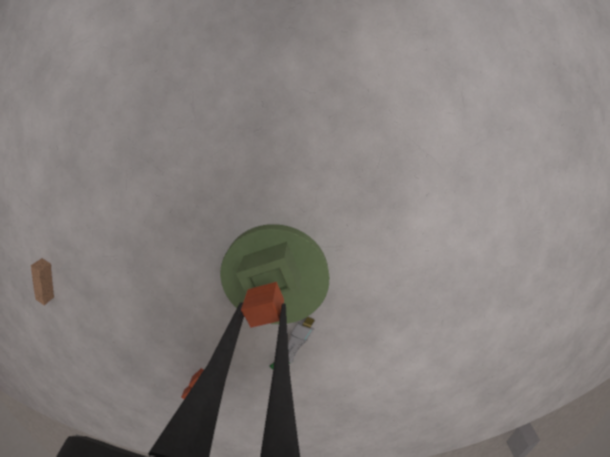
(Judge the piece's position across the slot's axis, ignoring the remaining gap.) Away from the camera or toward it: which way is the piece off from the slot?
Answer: away
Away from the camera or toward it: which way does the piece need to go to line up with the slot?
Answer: toward
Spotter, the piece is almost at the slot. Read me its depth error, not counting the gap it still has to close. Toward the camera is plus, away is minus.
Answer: -2.3 mm
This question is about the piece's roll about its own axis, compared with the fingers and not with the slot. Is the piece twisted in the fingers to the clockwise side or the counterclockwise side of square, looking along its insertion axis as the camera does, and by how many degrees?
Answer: the counterclockwise side, 18 degrees
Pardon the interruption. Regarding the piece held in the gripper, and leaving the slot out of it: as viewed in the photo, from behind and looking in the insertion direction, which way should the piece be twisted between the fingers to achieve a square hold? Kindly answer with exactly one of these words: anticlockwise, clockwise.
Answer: clockwise
